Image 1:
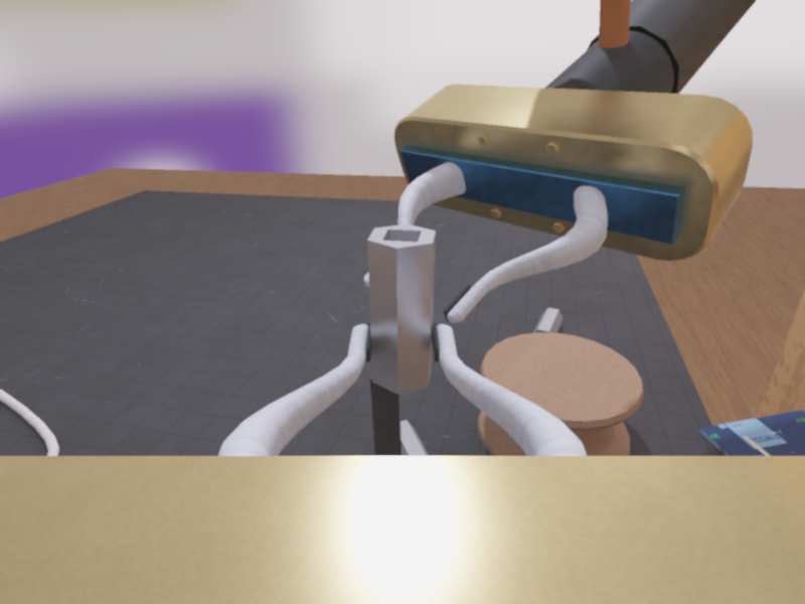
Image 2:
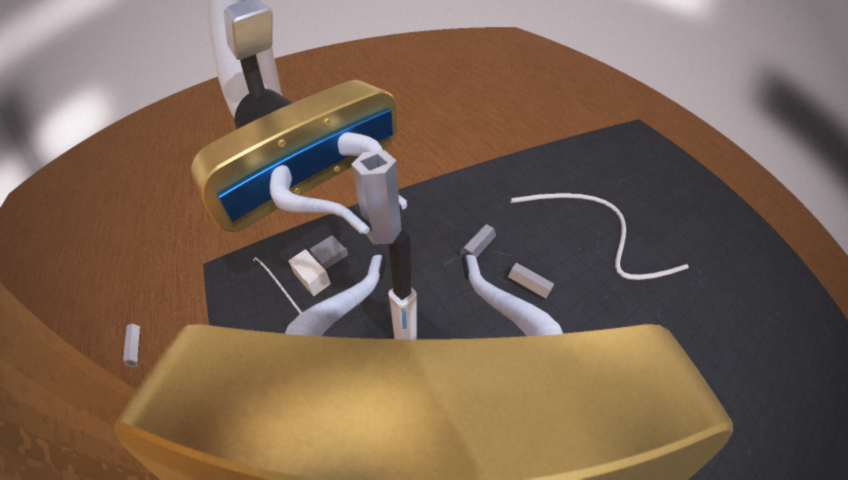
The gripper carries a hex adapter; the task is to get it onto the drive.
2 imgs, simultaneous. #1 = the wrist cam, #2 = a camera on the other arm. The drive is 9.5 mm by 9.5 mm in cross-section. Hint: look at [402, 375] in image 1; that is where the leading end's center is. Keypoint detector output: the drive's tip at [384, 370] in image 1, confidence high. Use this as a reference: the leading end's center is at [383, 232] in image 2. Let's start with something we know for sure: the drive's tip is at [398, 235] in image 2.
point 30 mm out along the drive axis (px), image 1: [380, 291]
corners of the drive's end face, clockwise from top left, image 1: [371, 363], [398, 362], [398, 378], [369, 379]
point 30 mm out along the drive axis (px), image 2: [396, 194]
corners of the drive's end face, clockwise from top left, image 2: [386, 234], [399, 226], [410, 235], [397, 244]
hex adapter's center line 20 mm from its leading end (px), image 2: [379, 206]
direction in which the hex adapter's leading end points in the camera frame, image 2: [0.00, 0.66, 0.75]
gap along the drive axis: 2.3 mm
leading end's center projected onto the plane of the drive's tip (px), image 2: [383, 234]
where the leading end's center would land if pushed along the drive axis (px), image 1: [402, 381]
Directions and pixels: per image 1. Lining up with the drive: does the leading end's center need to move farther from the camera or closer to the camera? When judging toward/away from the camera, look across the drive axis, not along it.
farther
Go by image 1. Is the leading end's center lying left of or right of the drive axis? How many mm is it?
5.9 mm right
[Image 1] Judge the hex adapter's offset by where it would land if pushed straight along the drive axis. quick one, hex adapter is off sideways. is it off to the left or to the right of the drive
to the right
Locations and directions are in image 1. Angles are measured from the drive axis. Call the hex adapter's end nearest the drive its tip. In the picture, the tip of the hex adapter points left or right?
left
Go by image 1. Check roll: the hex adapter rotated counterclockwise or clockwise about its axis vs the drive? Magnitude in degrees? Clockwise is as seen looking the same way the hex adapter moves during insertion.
8° clockwise
